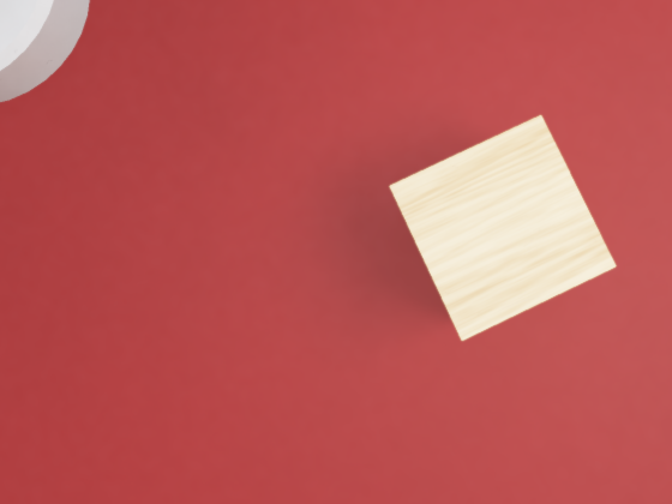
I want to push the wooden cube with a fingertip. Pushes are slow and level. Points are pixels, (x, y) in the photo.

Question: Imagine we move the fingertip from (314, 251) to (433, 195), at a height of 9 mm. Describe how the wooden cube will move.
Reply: It slides, and turns clockwise by about 35° (seen from above).
